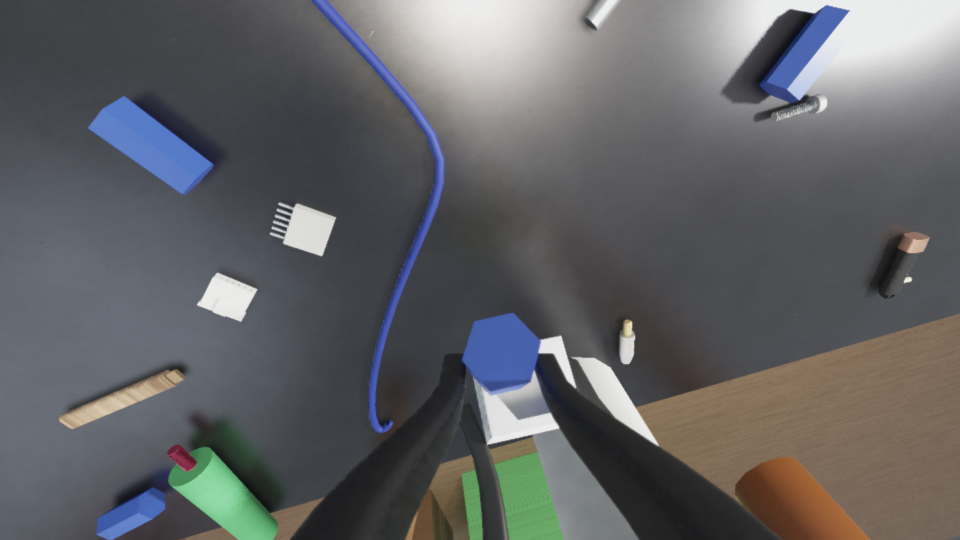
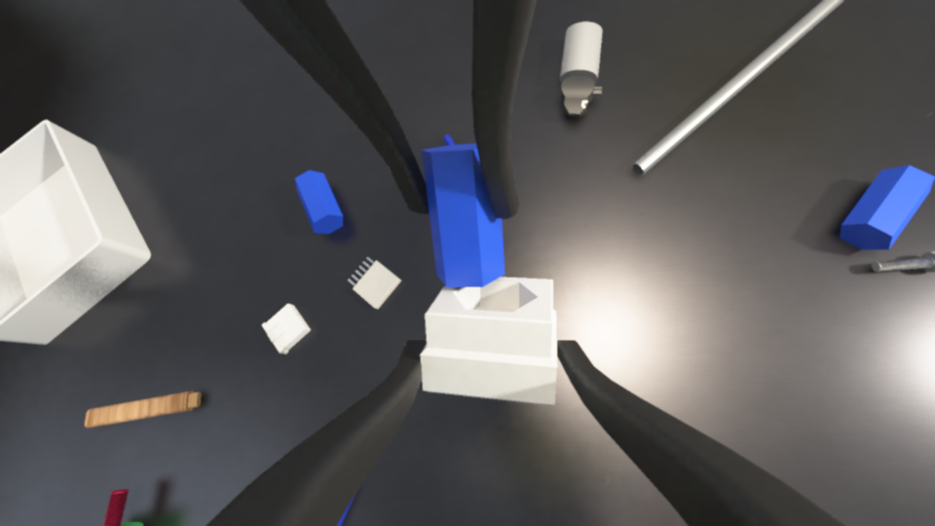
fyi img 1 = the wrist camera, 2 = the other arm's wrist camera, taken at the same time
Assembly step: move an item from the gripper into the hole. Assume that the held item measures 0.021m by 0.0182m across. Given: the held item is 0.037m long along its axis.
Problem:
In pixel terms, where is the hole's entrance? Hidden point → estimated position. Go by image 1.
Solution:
(527, 384)
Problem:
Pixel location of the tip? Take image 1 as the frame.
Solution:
(499, 365)
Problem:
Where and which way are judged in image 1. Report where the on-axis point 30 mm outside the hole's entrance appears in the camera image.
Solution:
(541, 371)
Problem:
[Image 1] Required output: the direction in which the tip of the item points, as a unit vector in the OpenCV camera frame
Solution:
[0.03, 0.33, 0.94]
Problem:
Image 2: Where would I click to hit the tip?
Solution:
(470, 274)
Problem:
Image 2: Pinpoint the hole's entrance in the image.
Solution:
(494, 294)
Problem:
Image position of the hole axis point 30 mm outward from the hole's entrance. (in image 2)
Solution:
(494, 187)
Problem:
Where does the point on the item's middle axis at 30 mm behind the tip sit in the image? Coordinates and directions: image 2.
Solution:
(461, 174)
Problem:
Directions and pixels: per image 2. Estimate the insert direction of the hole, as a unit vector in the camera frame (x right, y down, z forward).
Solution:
[0.03, 0.95, 0.32]
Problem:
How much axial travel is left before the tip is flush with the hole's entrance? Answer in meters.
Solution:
0.003 m
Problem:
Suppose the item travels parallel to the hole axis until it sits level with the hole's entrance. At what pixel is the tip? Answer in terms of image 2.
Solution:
(470, 282)
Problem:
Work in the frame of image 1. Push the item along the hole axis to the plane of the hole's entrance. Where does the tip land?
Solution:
(498, 366)
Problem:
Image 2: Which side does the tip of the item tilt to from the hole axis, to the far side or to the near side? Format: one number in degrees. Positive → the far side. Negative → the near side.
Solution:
2.6
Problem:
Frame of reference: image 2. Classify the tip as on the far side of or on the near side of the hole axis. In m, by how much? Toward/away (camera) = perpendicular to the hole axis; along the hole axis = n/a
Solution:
far side, 0.009 m
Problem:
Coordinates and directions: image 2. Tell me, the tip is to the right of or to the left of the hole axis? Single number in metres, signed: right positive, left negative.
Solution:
-0.007
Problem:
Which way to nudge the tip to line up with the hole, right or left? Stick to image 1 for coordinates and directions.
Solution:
right
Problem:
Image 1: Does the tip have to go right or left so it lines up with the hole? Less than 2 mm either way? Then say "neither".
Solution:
right
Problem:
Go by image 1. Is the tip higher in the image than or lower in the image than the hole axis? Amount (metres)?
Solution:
higher, 0.006 m
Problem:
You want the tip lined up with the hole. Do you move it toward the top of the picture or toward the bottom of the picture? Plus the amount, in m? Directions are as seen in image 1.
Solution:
down, 0.006 m
